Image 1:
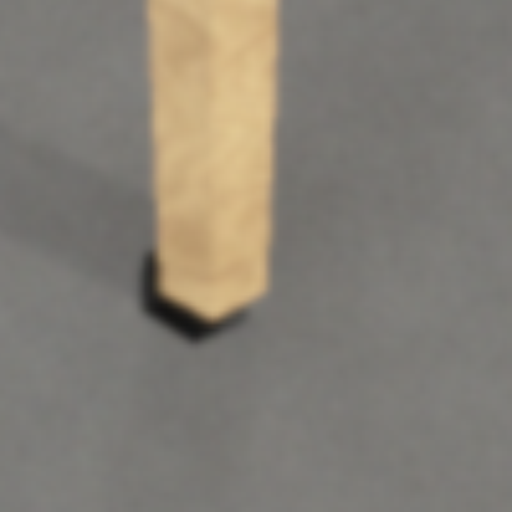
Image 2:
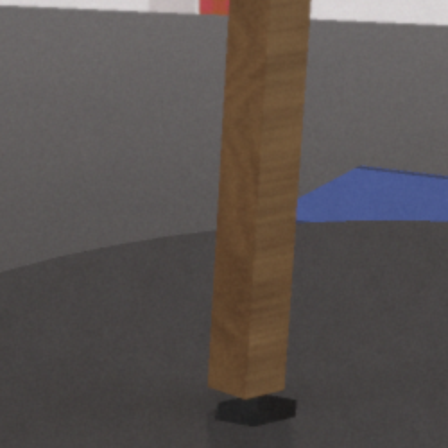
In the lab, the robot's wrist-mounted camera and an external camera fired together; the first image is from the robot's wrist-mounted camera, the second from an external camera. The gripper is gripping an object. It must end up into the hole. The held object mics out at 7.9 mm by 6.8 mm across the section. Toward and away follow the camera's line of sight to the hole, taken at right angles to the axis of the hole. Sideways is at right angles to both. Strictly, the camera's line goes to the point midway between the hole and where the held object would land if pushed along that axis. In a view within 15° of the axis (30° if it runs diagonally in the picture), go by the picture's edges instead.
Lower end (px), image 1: (213, 263)
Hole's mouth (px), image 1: (195, 287)
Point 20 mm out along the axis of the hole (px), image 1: (248, 159)
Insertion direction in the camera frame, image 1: [-0.17, 0.37, 0.91]
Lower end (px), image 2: (246, 377)
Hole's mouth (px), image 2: (256, 409)
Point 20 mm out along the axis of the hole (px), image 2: (250, 200)
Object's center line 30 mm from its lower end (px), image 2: (265, 73)
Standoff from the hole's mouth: 3 mm
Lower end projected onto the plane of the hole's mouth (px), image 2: (247, 408)
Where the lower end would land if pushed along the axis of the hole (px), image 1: (205, 281)
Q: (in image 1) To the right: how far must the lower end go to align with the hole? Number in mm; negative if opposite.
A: 0
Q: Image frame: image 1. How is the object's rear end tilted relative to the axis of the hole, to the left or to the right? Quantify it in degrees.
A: Left, 9.0 degrees
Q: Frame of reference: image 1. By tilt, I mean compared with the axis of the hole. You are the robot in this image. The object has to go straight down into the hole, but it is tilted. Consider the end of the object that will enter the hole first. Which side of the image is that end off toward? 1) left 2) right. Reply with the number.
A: 2
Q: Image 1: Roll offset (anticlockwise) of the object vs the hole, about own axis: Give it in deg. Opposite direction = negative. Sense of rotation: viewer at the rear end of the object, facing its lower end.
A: 0.7
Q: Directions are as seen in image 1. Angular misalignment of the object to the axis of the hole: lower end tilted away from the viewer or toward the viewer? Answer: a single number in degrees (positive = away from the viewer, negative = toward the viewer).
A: 3.5
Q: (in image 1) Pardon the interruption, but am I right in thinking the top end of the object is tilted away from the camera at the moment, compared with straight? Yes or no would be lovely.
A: No
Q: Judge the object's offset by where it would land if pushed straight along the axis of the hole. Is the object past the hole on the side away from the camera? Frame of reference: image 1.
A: Yes
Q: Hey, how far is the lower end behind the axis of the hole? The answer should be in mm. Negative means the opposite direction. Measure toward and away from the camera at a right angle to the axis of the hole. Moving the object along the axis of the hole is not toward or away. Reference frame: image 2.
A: 0
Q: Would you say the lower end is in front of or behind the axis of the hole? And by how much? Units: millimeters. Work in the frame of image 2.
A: 0 mm
